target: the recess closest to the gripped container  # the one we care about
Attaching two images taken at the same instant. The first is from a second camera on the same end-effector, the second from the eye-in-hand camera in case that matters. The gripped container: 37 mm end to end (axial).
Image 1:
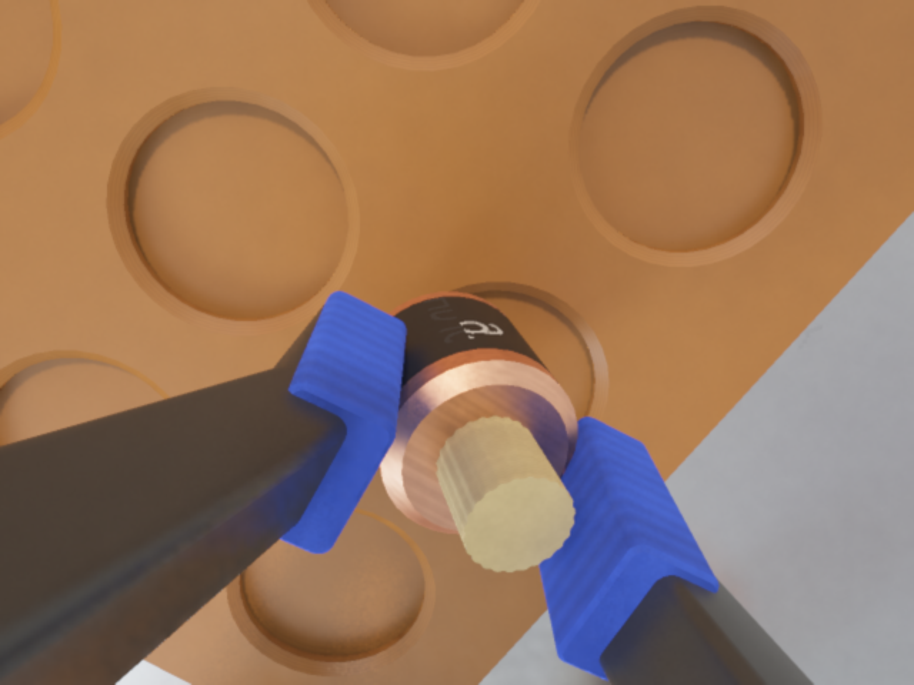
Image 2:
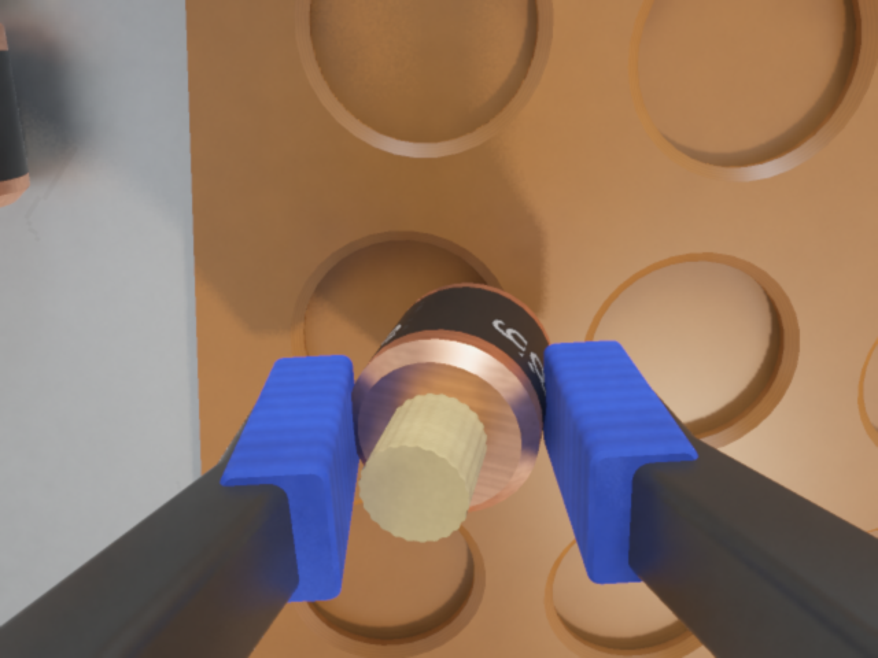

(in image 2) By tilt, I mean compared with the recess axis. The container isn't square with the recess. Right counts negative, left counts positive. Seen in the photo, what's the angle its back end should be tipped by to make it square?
-14°
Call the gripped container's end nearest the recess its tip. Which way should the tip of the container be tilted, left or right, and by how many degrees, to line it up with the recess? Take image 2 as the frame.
Left, 14 degrees
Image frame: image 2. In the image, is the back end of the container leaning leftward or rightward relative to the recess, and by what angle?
Leftward, 14°
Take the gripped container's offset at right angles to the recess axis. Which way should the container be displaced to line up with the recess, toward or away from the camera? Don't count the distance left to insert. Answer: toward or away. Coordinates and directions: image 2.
toward
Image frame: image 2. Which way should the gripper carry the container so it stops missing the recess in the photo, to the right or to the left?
It should carry it to the left.
